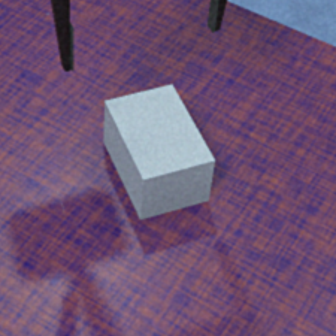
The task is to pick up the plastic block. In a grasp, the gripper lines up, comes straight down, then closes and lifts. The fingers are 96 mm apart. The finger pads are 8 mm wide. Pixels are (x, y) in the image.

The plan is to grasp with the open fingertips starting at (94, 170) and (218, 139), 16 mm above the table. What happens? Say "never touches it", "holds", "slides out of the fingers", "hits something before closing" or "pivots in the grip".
holds
